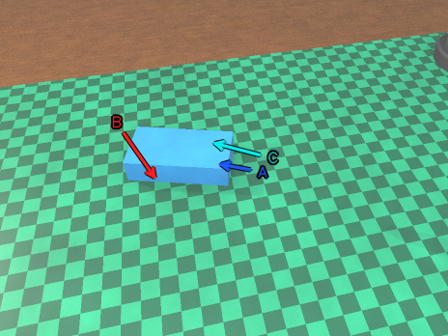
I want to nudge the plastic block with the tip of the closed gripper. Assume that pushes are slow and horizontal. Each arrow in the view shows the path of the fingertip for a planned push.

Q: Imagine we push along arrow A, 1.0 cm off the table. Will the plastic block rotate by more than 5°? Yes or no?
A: No
